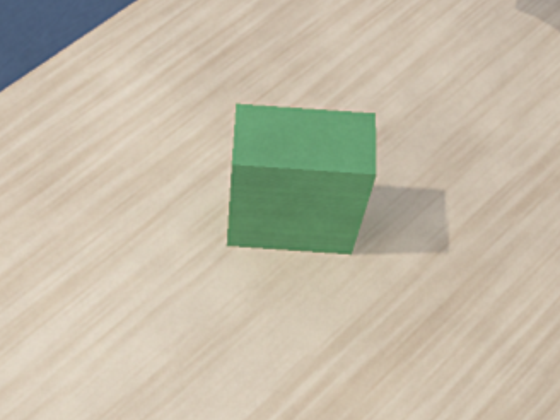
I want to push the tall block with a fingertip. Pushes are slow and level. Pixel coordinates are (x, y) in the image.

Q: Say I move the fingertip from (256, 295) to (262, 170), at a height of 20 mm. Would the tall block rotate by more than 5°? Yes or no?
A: Yes
